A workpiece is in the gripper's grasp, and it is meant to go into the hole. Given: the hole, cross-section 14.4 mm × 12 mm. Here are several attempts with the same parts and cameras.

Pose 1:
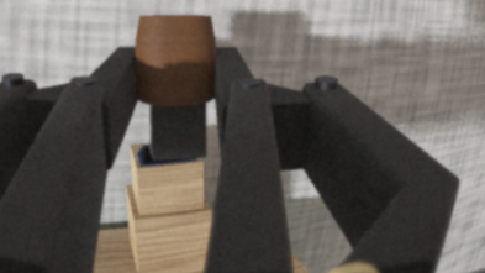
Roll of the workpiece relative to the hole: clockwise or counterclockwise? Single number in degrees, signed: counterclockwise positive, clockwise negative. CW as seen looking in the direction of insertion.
-4
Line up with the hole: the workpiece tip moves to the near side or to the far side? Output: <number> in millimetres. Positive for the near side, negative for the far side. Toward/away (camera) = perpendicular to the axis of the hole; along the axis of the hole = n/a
-10.9
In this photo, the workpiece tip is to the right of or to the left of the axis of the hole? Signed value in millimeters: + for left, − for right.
-3.3
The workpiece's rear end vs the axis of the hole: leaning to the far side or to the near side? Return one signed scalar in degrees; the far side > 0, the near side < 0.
7
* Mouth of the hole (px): [165, 153]
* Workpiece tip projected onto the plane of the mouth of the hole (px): [176, 170]
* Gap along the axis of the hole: 5.6 mm

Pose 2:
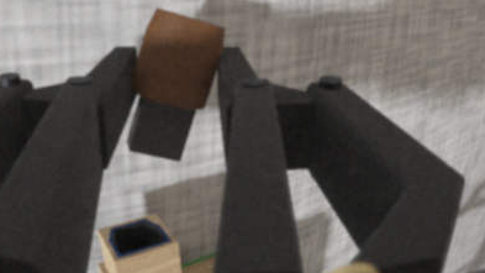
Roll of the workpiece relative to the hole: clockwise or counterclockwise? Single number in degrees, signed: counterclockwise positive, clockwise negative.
-15
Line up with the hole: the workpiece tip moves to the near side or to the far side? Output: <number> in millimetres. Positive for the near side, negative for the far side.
2.0
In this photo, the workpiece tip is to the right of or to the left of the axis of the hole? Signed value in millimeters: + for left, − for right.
-7.2
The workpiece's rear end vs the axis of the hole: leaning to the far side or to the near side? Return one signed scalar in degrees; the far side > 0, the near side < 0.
7
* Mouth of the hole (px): [136, 236]
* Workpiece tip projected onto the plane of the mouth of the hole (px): [160, 229]
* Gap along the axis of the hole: 28.7 mm

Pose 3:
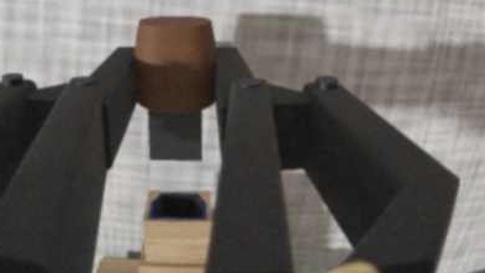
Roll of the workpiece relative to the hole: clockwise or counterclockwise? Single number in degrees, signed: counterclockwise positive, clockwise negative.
0
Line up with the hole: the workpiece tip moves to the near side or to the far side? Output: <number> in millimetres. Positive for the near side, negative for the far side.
0.0
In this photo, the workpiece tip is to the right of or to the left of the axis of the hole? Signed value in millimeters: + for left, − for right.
0.0
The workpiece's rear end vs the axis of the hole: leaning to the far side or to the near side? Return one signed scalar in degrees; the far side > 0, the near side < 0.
0
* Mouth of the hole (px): [178, 205]
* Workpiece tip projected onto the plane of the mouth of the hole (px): [178, 205]
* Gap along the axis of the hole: 18.8 mm

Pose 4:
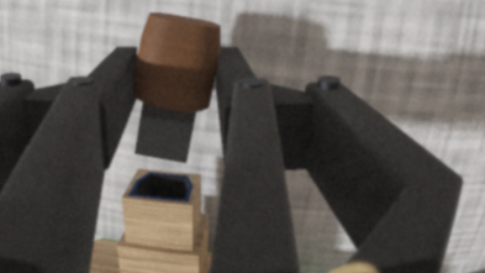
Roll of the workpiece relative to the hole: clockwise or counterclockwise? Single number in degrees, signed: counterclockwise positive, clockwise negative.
8
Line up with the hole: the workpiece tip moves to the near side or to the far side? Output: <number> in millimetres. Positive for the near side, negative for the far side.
2.3
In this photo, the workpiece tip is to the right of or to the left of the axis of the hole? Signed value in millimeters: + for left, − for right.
-0.1
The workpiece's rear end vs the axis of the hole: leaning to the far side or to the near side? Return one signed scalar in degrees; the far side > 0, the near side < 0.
3
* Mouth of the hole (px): [163, 185]
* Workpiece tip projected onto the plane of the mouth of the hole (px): [163, 181]
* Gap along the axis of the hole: 10.3 mm

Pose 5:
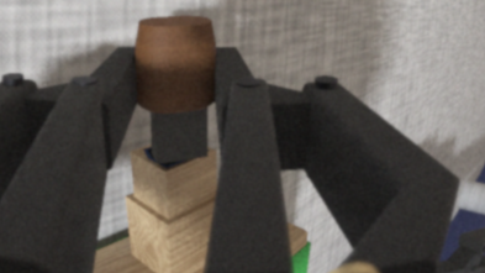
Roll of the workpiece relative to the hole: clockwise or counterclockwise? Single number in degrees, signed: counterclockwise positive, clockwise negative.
-25
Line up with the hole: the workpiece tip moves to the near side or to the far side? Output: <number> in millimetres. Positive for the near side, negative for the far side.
-6.6
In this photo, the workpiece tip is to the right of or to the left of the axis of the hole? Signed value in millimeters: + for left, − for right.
-1.2
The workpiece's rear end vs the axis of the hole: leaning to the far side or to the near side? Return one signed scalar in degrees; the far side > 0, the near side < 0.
-1
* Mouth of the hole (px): [173, 151]
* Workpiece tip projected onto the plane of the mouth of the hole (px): [177, 161]
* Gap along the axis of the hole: 3.2 mm

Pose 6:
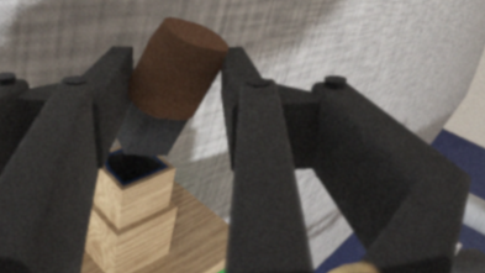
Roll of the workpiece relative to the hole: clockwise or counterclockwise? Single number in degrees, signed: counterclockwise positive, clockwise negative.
-15
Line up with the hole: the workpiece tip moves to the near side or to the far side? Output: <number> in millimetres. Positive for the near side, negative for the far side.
1.8
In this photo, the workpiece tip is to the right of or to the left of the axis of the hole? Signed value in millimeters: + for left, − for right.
-1.1
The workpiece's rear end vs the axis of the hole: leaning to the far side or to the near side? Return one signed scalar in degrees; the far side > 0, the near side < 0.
0
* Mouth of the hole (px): [132, 162]
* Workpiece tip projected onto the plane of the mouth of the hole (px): [136, 159]
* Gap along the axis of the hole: 6.8 mm

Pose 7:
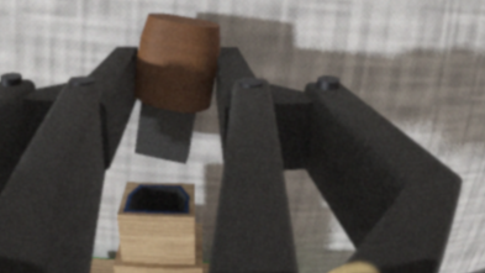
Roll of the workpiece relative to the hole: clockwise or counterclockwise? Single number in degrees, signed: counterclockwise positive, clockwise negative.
-7
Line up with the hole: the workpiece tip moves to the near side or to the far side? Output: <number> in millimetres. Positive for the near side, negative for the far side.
10.4
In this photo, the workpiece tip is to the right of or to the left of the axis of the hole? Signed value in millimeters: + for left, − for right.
-2.1
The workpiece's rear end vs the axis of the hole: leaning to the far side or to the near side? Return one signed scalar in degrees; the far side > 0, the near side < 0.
1
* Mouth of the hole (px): [158, 198]
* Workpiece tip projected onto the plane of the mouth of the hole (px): [165, 179]
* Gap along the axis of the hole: 9.2 mm

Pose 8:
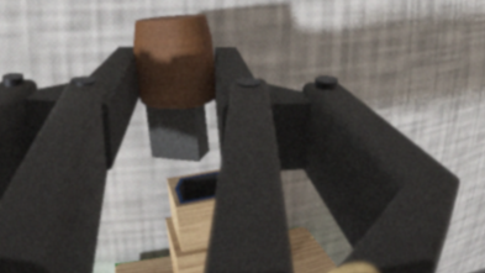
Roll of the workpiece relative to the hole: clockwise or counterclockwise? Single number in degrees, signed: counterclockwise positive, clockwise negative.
-35
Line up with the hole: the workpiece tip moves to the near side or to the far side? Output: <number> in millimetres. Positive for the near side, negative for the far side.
-0.2
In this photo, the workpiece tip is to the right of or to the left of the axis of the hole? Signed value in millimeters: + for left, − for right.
4.4
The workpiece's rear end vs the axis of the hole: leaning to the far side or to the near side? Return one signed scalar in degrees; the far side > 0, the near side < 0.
5
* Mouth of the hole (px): [204, 186]
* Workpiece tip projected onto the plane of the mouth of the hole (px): [188, 188]
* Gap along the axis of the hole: 12.0 mm
